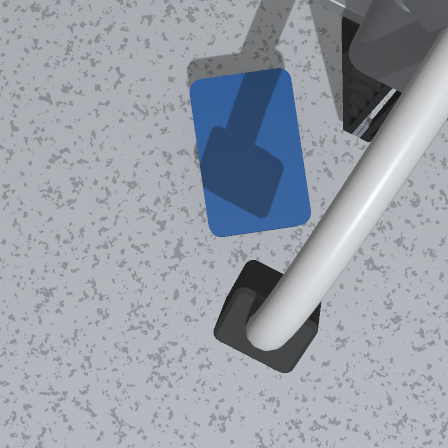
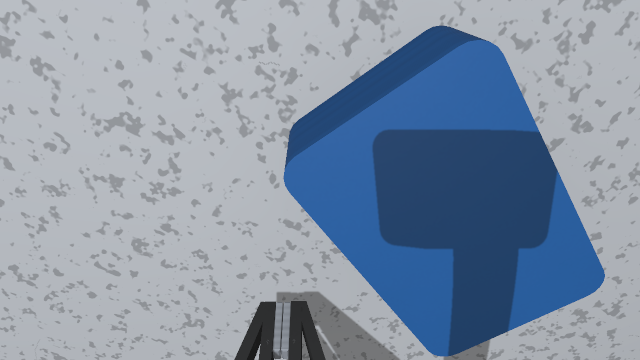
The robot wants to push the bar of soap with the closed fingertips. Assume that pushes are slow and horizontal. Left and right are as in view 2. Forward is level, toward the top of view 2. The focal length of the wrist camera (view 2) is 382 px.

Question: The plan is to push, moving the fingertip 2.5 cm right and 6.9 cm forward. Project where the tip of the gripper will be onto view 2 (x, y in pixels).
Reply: (381, 85)

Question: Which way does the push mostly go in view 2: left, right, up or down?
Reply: up

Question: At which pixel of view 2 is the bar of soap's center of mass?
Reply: (443, 208)

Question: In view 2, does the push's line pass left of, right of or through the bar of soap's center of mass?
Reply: Left of it

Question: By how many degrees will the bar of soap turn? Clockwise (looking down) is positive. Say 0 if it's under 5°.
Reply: 38

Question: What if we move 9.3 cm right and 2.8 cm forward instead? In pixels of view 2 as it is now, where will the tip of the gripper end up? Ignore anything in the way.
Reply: (609, 229)
